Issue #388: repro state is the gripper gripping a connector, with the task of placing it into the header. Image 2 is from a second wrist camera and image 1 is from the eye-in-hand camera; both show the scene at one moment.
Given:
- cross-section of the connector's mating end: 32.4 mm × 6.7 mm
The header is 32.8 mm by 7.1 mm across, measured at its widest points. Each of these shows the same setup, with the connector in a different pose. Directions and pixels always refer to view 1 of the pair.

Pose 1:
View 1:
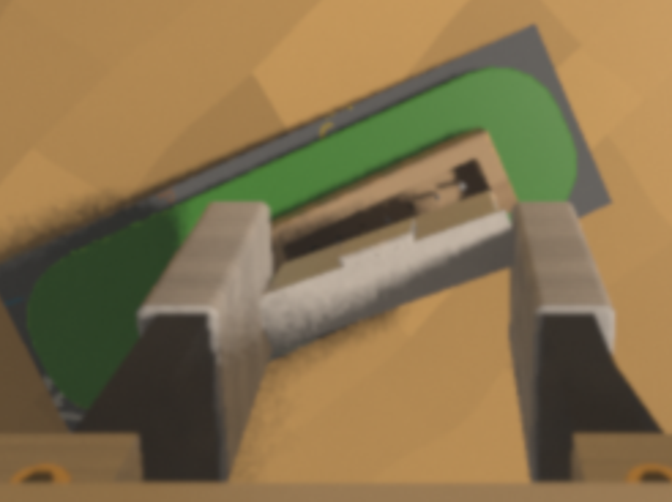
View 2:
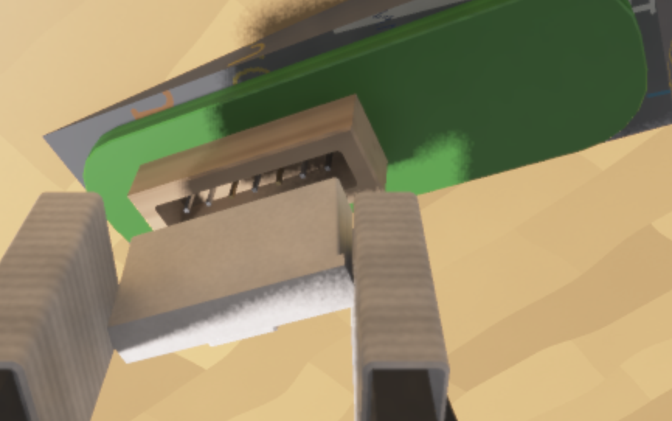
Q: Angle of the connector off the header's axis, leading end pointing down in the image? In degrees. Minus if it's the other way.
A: -2

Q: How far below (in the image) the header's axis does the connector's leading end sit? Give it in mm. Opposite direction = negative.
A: 2.4

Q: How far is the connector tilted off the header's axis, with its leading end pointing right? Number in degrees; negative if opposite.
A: 6

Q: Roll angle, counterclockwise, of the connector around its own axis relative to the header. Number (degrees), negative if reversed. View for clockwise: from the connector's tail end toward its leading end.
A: -4

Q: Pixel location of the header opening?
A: (388, 222)

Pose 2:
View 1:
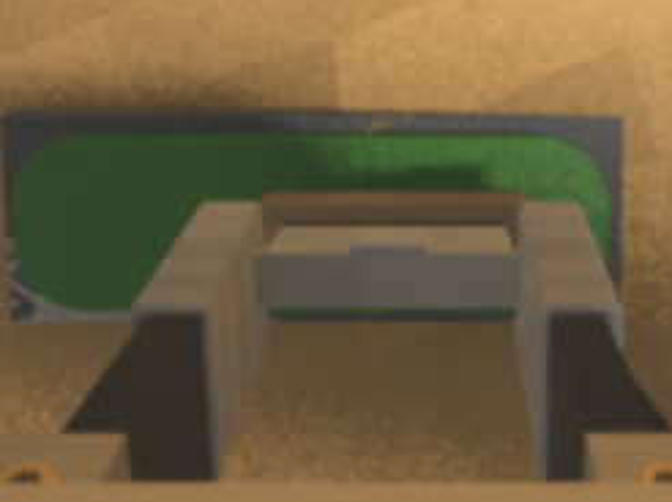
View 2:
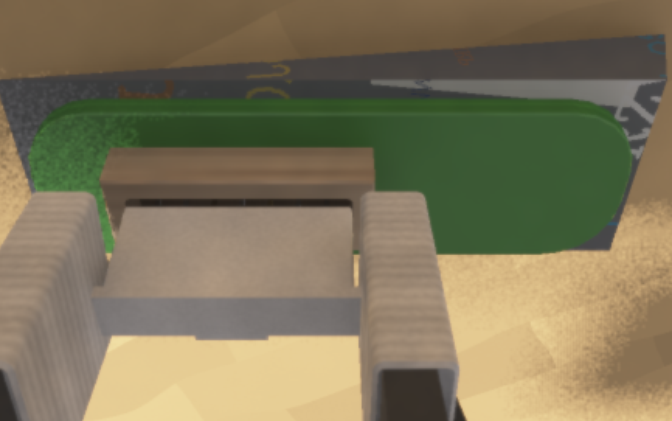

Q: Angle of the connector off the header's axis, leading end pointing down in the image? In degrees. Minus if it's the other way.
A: 0

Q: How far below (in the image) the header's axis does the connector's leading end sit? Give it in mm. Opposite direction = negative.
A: 0.0

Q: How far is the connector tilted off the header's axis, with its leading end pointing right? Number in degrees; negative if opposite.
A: 0

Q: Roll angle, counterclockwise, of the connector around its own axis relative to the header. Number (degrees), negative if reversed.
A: 0

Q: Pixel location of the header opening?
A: (394, 246)

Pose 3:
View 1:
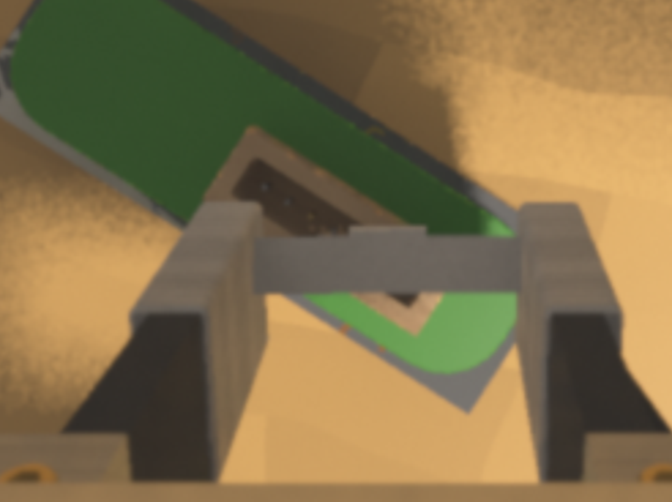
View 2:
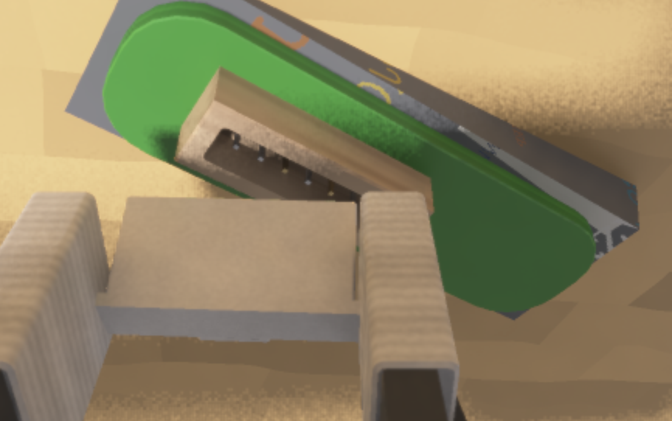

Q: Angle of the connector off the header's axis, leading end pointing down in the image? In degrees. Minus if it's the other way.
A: 7

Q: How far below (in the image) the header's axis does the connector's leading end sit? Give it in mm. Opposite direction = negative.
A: 3.4

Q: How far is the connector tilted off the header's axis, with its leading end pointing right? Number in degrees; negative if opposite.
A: -1

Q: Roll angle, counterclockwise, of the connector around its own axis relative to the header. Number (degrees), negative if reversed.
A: 33

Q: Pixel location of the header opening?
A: (332, 232)

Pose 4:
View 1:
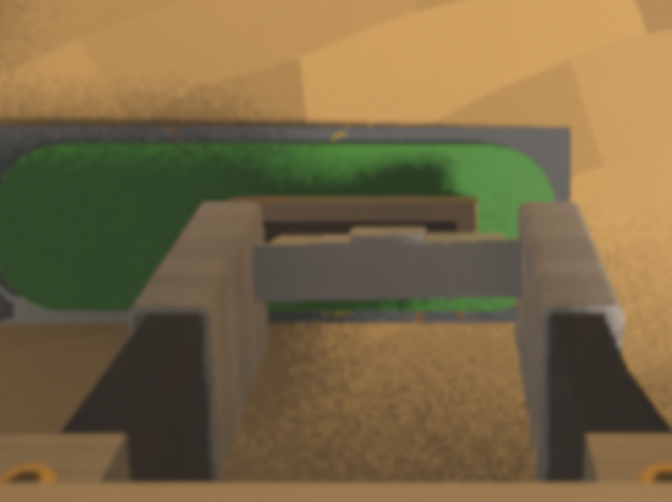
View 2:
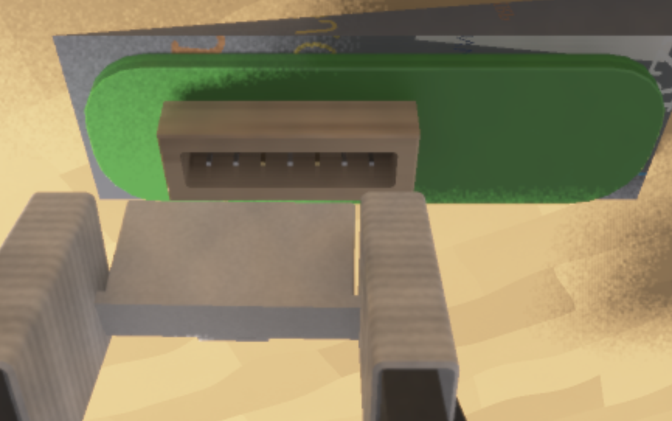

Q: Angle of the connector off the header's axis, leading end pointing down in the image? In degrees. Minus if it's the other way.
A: 4

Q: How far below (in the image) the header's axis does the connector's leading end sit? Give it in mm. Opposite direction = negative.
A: 0.4

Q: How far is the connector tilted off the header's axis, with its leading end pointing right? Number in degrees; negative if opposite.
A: -2

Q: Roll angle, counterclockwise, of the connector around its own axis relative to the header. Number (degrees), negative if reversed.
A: 1

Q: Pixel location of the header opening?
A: (352, 244)

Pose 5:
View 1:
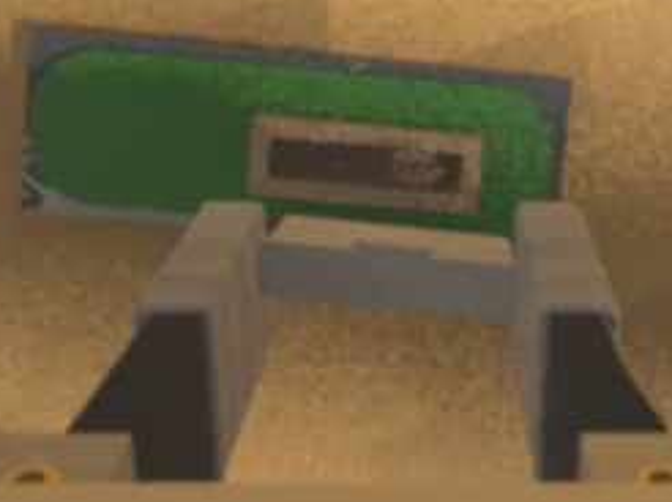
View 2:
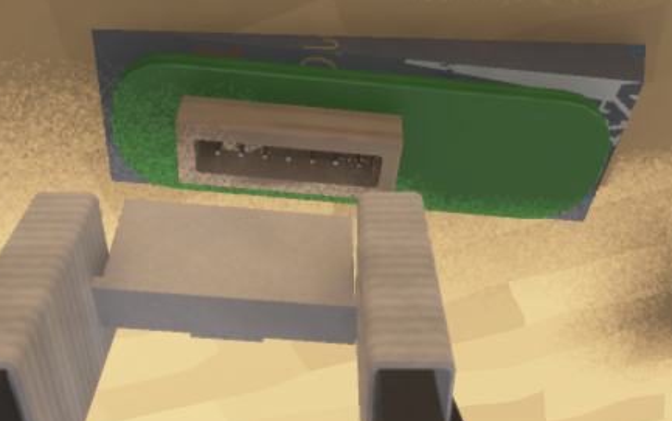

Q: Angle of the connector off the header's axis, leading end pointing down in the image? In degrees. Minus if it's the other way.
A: -2

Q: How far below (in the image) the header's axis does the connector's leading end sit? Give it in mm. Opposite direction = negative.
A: 9.0

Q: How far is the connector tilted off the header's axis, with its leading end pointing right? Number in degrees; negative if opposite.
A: 1

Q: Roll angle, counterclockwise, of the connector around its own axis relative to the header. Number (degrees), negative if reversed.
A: -1

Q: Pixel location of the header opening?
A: (365, 166)
